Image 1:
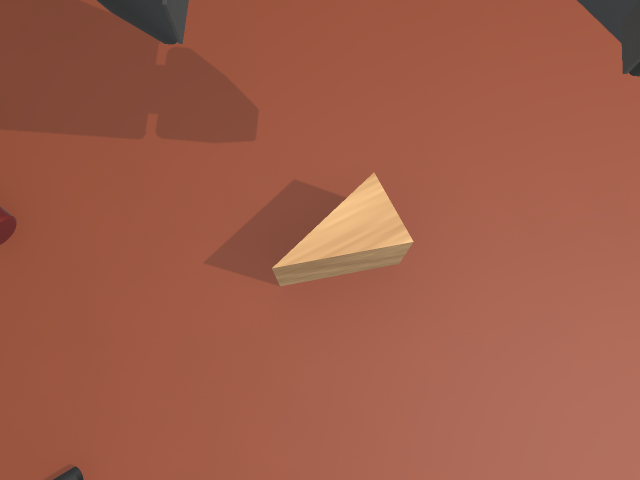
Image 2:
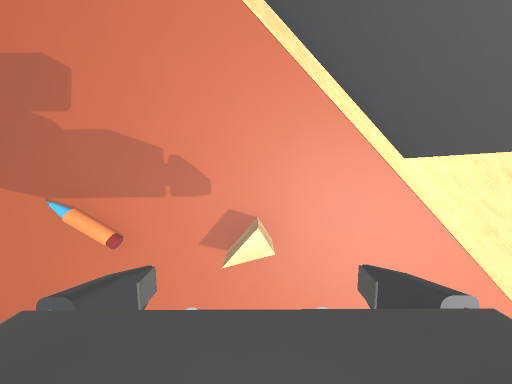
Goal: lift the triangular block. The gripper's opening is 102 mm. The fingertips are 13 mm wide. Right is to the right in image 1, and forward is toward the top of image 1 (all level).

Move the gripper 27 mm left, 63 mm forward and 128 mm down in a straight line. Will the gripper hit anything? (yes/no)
no
